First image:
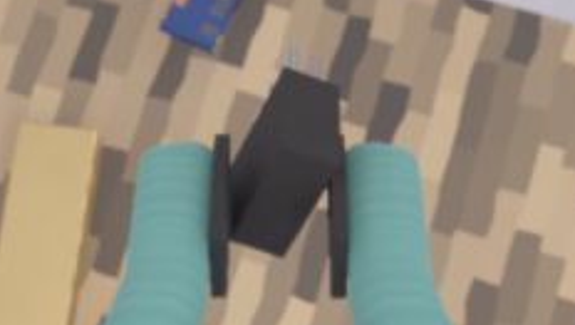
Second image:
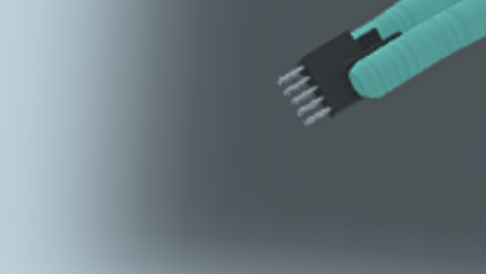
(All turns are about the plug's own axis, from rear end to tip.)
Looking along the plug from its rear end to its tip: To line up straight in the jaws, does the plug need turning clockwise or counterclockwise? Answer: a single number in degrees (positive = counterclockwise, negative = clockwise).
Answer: +24
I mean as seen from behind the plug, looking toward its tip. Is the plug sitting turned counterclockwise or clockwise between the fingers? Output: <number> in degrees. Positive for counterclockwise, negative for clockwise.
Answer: -24
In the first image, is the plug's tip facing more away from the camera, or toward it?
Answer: Away
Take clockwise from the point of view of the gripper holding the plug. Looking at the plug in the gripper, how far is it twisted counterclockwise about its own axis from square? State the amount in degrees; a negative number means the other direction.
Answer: -24
